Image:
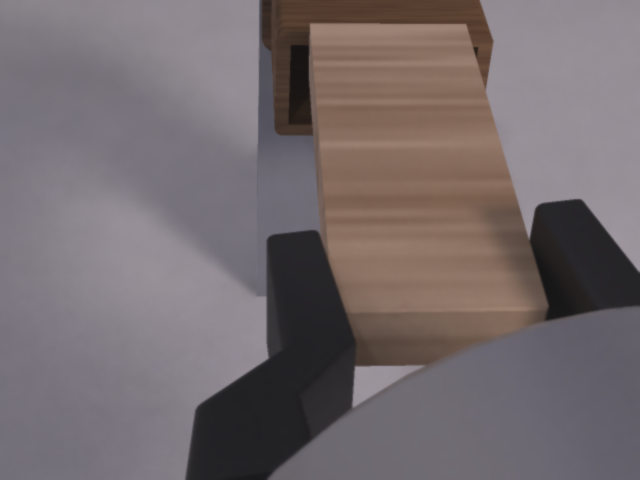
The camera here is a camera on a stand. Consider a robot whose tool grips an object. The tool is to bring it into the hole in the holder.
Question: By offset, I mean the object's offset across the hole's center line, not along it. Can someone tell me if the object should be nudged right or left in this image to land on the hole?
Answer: It should be nudged left.
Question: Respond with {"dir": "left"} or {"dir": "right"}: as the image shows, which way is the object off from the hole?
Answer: {"dir": "right"}
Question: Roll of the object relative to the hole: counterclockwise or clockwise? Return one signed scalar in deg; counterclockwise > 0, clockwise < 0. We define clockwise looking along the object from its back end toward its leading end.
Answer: +1
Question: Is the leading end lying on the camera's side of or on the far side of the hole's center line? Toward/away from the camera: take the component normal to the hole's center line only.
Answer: Camera's side
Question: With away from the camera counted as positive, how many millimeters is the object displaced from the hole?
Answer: -10 mm
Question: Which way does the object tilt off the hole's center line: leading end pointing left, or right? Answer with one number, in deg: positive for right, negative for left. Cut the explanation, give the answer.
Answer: 0
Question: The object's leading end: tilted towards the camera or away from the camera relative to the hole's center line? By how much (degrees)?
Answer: 0°
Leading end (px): (386, 48)
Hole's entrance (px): (381, 86)
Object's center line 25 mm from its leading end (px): (399, 120)
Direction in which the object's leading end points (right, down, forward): [-0.05, -0.63, 0.77]
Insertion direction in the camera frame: [-0.05, -0.63, 0.77]
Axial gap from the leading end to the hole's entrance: 3 mm
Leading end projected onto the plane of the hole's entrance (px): (384, 40)
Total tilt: 0°
